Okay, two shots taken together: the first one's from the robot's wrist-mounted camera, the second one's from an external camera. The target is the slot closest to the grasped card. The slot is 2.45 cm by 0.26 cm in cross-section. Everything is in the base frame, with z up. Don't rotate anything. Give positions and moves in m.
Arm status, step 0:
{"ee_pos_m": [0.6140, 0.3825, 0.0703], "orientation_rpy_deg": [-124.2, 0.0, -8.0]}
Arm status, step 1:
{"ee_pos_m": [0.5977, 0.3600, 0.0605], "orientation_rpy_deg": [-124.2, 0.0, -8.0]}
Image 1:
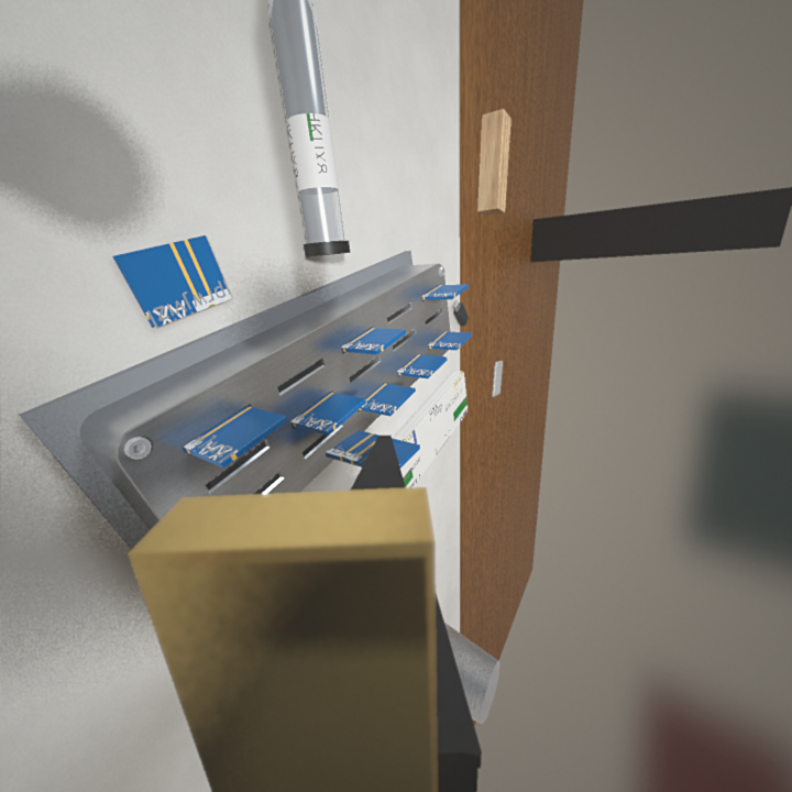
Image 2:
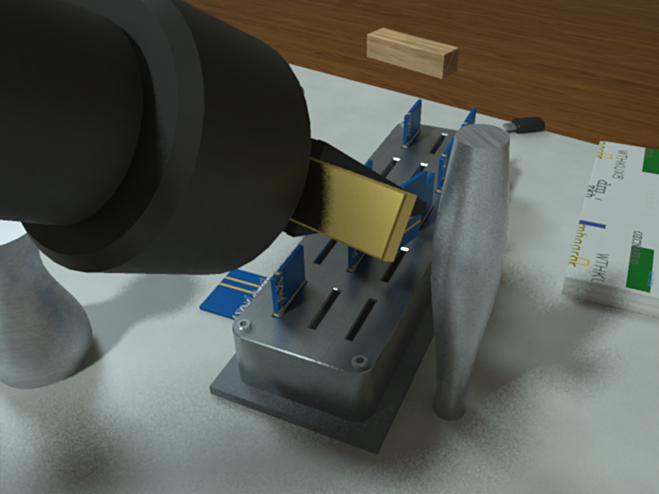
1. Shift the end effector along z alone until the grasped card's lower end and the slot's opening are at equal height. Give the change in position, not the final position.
[0.0000, 0.0000, -0.0087]
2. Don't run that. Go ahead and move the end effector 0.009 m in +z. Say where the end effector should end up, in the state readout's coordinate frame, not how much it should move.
[0.5977, 0.3600, 0.0695]
